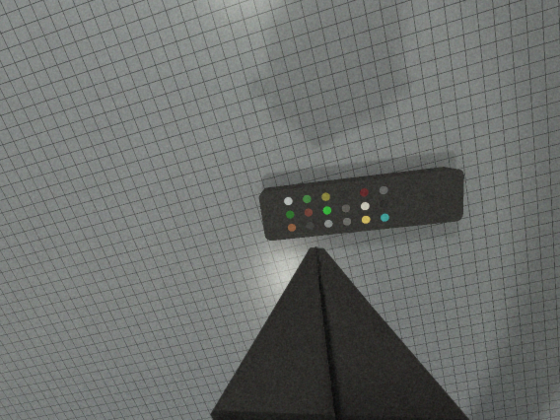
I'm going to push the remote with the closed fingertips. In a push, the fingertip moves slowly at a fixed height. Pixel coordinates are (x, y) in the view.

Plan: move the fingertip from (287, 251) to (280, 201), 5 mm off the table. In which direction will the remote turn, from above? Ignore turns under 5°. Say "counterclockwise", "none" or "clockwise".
clockwise
